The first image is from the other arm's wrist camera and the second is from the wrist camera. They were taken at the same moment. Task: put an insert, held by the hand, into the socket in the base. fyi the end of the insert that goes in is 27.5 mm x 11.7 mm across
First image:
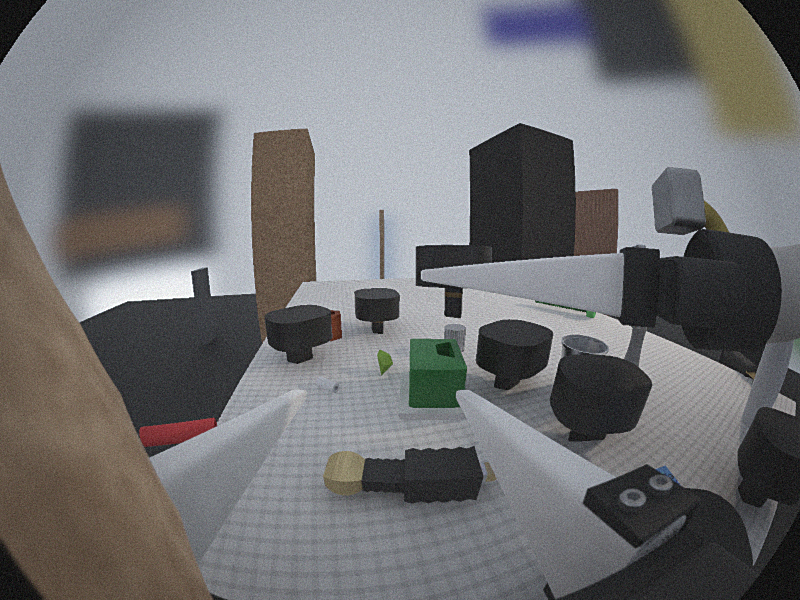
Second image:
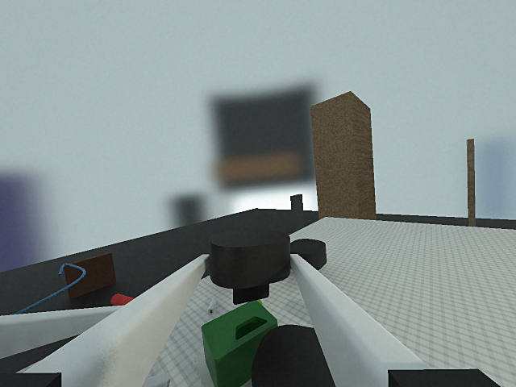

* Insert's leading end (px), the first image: (453, 314)
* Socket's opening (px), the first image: (444, 349)
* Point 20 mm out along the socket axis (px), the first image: (446, 322)
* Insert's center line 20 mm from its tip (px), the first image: (454, 285)
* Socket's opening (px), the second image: (249, 325)
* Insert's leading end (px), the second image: (249, 297)
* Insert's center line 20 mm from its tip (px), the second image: (249, 270)
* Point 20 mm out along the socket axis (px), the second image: (246, 301)
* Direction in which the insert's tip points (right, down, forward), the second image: [0.01, 1.00, 0.00]
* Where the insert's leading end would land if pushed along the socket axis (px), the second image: (253, 329)
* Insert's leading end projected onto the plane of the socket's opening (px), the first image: (451, 348)
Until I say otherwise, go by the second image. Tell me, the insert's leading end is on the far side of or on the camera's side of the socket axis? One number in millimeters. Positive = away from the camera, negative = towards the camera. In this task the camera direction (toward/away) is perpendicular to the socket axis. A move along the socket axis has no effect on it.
-4
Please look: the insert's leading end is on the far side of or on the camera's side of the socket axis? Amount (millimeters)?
4 mm to the camera's side
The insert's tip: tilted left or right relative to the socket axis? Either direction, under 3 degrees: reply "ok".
Left
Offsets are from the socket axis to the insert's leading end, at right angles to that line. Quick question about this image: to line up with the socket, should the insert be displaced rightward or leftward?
It should be displaced leftward.
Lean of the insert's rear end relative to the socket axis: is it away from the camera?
Yes
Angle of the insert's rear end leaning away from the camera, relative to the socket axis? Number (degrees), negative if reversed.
3
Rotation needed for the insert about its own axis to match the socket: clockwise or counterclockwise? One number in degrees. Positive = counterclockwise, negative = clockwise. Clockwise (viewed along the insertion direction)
12
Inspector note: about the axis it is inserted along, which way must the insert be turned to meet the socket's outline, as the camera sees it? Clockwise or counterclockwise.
counterclockwise
